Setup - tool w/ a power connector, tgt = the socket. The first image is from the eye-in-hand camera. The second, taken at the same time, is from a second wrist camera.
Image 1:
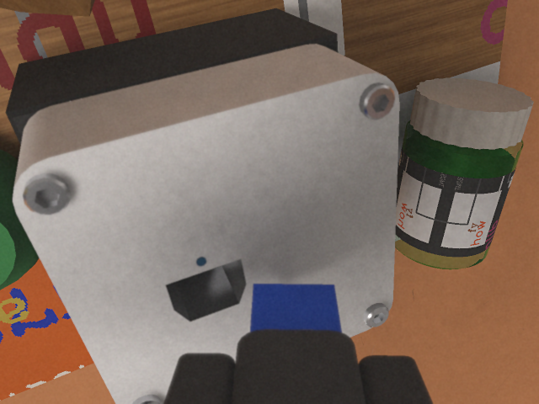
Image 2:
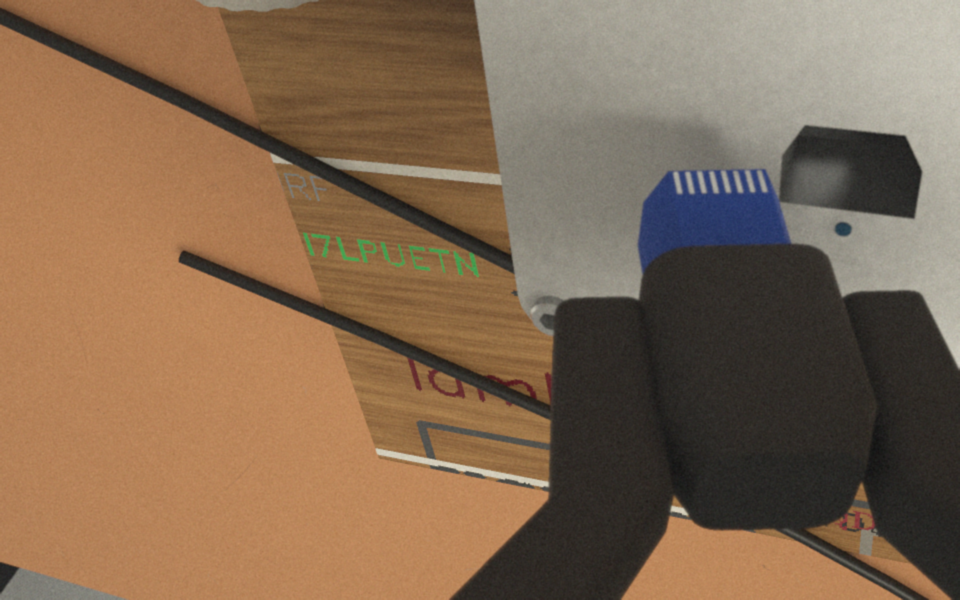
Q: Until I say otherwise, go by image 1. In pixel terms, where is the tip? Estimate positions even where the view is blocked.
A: (293, 305)
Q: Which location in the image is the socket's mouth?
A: (209, 292)
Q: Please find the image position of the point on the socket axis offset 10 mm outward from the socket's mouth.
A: (223, 326)
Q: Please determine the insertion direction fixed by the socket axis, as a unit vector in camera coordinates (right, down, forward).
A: [-0.36, -0.48, 0.80]
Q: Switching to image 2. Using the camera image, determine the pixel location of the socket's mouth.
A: (849, 171)
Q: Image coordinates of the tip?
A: (709, 206)
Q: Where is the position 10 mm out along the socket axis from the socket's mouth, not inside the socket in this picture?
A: (836, 226)
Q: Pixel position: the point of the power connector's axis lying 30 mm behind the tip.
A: (758, 419)
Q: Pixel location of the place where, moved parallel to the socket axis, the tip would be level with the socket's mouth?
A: (728, 151)
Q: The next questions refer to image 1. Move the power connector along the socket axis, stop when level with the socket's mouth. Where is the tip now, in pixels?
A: (273, 273)
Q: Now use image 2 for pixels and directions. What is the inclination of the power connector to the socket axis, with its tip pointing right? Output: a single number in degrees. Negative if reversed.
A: -22
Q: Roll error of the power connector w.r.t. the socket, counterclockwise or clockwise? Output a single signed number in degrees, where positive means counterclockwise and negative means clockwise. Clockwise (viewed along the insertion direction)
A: -8
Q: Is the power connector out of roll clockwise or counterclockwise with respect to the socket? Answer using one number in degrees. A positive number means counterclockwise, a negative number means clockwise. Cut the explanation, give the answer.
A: -8
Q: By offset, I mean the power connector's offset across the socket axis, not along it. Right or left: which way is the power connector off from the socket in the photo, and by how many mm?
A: Left, 14.0 mm
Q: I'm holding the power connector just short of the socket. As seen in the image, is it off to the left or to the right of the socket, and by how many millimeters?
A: To the left, 14.0 mm
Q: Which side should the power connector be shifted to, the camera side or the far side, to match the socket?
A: The camera side, 1.5 mm.
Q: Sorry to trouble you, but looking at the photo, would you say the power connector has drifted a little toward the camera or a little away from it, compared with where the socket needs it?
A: away
